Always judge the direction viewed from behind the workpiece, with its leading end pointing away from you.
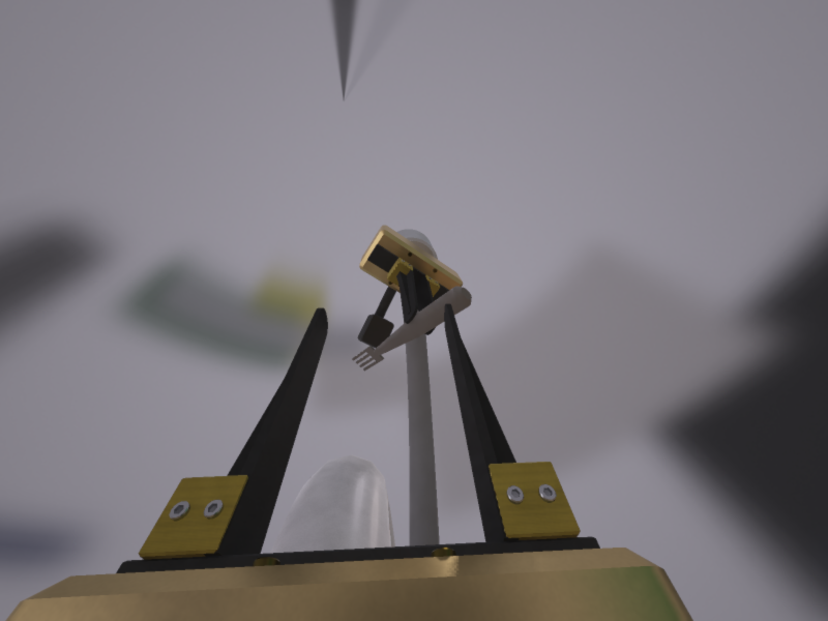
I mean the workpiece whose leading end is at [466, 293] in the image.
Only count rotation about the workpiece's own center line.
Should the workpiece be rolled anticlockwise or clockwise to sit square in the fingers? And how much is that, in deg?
15.2° clockwise

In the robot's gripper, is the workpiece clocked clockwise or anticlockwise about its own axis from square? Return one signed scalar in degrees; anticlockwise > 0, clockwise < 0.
+15.2
